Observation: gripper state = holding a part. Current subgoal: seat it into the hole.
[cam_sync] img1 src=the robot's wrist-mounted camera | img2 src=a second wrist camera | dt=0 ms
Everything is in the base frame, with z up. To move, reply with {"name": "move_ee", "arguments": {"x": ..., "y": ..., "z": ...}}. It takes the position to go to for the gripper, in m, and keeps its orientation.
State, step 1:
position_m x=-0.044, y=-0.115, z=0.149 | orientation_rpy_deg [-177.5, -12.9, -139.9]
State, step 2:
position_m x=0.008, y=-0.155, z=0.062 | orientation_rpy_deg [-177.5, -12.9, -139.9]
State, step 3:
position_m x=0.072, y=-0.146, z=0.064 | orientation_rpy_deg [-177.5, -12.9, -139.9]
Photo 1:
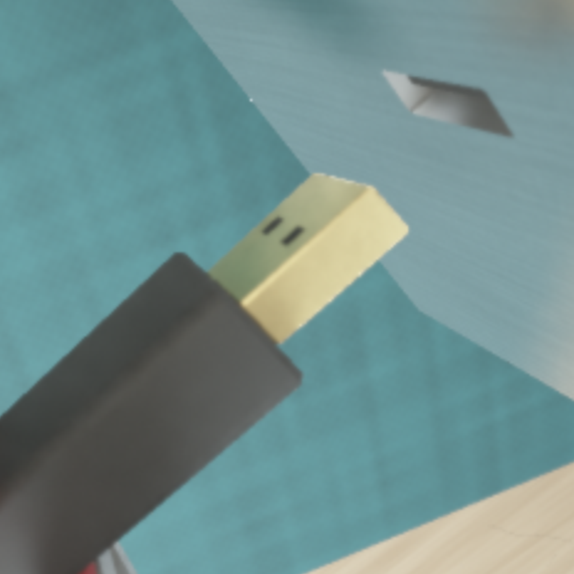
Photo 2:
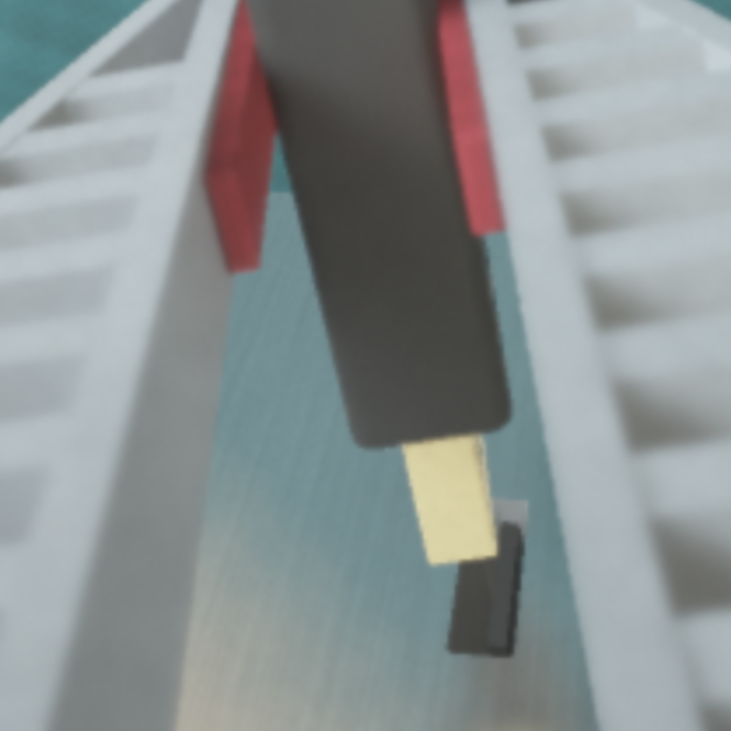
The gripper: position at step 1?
x=-0.044, y=-0.115, z=0.149
